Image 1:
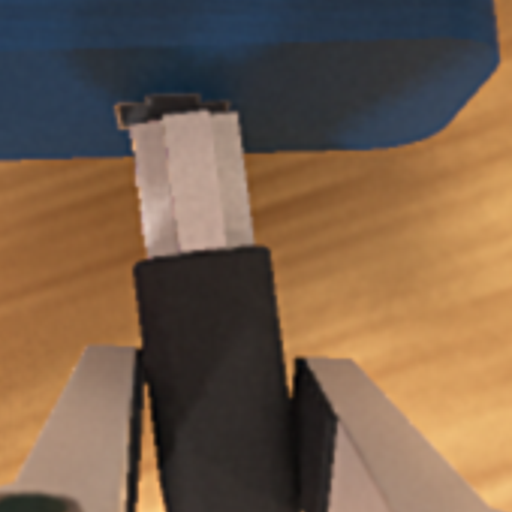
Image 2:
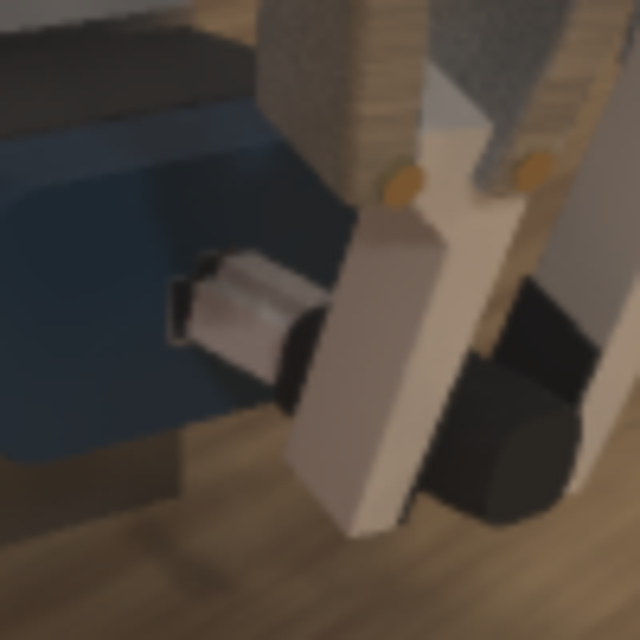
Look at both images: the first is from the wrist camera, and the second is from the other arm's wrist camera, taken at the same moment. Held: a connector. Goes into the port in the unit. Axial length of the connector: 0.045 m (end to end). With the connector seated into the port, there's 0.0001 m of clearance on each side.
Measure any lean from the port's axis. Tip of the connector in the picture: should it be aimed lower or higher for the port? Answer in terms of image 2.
lower
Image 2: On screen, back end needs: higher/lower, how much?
Higher, 5°
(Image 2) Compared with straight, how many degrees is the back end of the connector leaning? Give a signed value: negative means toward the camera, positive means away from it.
+9°
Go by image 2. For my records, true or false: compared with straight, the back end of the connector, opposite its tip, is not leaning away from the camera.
False
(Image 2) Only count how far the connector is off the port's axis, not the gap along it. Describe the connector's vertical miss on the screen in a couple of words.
Too far up
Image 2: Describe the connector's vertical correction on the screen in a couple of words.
Move it down
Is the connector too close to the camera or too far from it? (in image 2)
Too far
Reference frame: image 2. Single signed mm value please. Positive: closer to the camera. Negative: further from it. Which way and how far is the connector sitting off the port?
-1
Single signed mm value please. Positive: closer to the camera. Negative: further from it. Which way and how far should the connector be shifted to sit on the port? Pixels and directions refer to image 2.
1
